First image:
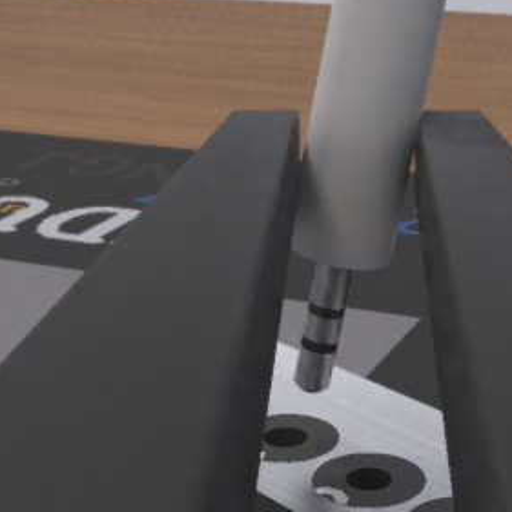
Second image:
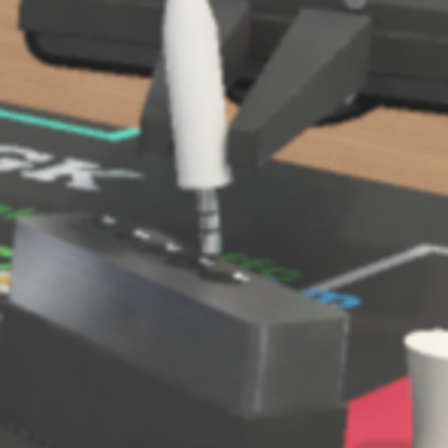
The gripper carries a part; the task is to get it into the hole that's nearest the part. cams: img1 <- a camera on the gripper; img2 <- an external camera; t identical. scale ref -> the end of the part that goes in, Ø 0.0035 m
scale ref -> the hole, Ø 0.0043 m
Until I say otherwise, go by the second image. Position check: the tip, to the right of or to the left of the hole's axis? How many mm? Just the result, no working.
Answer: 2 mm left
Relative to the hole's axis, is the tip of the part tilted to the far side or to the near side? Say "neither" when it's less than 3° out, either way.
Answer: neither
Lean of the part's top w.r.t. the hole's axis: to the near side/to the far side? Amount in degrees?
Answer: 1.9° to the far side
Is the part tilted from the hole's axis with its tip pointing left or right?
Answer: Right
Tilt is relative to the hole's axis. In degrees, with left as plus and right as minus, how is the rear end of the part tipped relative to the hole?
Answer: +11.1°
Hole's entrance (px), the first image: (285, 437)
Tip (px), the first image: (310, 387)
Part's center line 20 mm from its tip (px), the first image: (351, 188)
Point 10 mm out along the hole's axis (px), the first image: (285, 337)
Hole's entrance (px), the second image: (222, 277)
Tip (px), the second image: (212, 253)
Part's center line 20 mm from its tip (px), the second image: (202, 152)
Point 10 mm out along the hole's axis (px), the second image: (227, 227)
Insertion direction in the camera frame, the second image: [-0.12, 0.97, 0.23]
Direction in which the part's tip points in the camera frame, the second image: [0.07, 0.97, 0.22]
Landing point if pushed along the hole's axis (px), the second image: (210, 277)
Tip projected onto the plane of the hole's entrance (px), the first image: (310, 434)
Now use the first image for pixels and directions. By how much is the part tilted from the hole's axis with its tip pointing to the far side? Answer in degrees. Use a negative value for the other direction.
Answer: 1.2
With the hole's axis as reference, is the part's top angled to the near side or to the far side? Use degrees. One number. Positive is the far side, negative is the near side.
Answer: -1.2
